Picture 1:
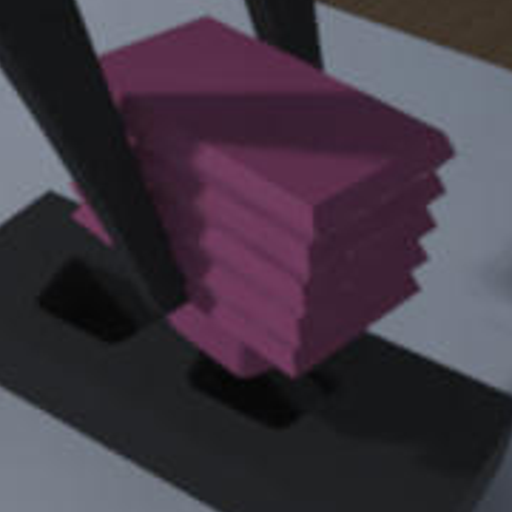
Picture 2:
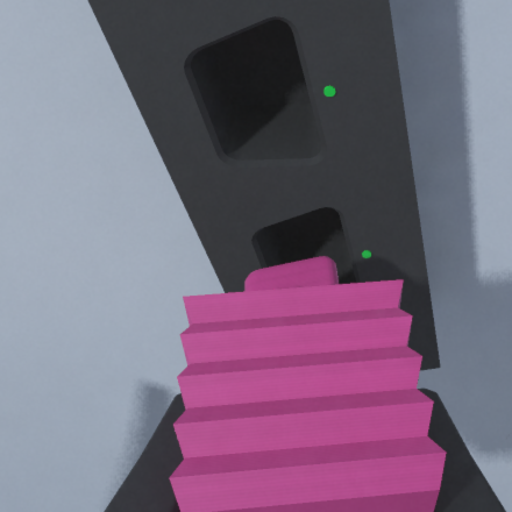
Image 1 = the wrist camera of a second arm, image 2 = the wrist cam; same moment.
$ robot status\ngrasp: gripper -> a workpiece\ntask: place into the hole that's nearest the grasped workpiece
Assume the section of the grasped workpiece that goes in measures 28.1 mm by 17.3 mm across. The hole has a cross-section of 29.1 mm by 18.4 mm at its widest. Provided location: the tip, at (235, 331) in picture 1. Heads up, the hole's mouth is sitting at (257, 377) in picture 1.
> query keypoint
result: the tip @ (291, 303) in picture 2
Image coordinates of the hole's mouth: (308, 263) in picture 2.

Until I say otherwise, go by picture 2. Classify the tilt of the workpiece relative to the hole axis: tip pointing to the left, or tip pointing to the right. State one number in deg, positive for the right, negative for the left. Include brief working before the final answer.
Tip at (291, 303)
30 mm back along its center line: (303, 446)
If it were straight, that would be at (293, 445)
The difference has a component of 9.6 px to the right
At about 6.02 px/mm, that's 9.6 / 6.02 = 1.6 mm
Its rear end leans asin(1.6 / 30) = 3° that way, so its tip points to the left
So: -3
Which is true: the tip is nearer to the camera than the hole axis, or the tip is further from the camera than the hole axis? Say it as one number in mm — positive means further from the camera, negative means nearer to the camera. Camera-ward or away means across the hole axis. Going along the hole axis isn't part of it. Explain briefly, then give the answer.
Picture 2: tip at (291, 303), hole at (308, 263)
Picture 1: tip at (235, 331), hole at (257, 377)
Let g be the gap along the axis, d the offset away from picture 2's camera, and s the offset to the right in picture 2
s ≈ -3.6 mm
In picture 2 it looks 7.8 mm out along the axis: 0.74 g + 0.67 d + 0.01 s = 7.8
In picture 1 it looks 8.9 mm out along the axis: 0.68 g - 0.5 d + 0.53 s = 8.9
Solving: g = 13.5 mm, d = -3.2 mm
So: -3.2
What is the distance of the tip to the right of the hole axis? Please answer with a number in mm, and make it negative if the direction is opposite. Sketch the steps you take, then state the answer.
Tip at (291, 303), hole at (308, 263)
Gap along the axis ≈ 13.5 mm
Pushed straight in, it lands at (291, 254)
Its miss has a component of 16.7 px to the left
Scale that way ≈ 4.61 px/mm
Offset = 16.7 / 4.61 = 3.6 mm
So: -3.6
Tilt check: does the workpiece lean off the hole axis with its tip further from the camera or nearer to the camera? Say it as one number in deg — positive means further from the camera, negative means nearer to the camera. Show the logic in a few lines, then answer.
Tip at (291, 303)
30 mm back along its center line: (303, 446)
If it were straight, that would be at (293, 445)
The difference has a component of 1.2 px further from the camera
At about 2.97 px/mm, that's 1.2 / 2.97 = 0.4 mm
Its rear end leans asin(0.4 / 30) = 1° that way, so its tip points nearer to the camera
So: -1
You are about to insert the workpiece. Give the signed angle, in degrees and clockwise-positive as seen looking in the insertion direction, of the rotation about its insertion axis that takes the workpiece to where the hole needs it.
-11°
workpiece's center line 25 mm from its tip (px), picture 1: (242, 227)
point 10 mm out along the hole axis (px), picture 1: (259, 343)
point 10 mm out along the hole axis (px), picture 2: (309, 299)
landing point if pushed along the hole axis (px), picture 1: (234, 378)
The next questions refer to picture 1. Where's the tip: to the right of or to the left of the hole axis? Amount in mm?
left, 4.8 mm
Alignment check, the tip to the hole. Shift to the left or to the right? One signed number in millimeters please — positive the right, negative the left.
4.8
